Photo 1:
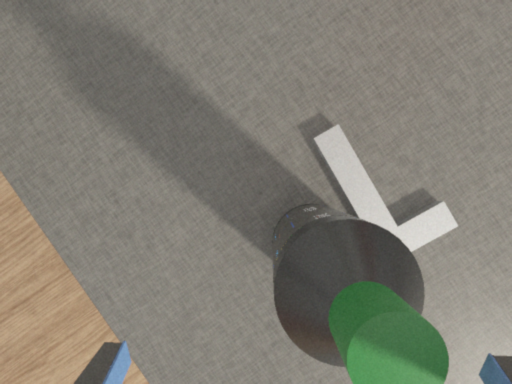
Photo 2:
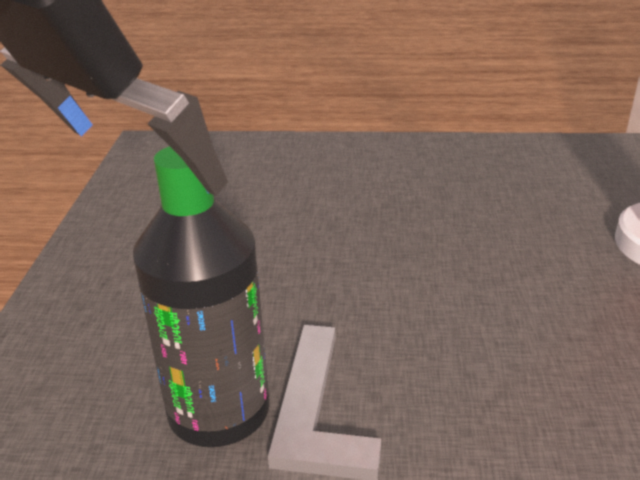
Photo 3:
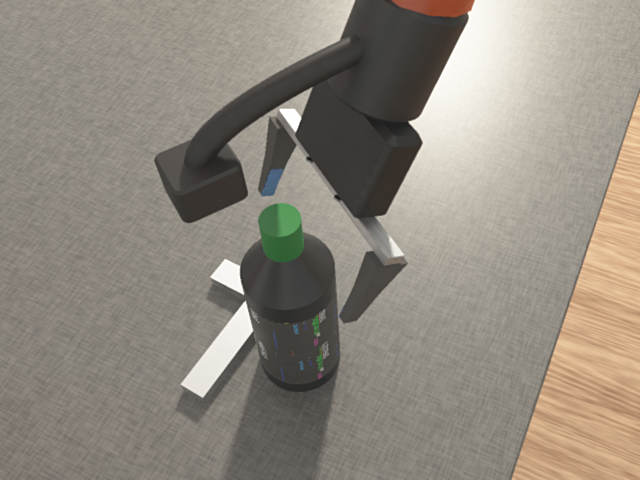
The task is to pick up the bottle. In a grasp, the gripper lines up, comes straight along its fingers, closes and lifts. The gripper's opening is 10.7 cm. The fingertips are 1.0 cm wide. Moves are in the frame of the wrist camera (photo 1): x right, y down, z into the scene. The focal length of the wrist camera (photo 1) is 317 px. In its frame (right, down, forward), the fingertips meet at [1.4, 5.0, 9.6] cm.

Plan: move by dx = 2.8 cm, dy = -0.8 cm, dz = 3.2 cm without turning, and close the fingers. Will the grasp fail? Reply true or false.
false

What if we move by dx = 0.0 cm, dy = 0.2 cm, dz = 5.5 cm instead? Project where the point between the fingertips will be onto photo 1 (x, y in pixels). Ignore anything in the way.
[285, 301]

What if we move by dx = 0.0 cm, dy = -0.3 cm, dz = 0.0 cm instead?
[301, 347]

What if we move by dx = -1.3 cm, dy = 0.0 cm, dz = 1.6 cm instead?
[258, 333]

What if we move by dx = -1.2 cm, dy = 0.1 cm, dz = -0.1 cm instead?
[261, 361]

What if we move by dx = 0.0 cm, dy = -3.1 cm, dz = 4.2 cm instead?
[287, 235]

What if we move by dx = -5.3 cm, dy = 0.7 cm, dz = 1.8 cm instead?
[147, 349]
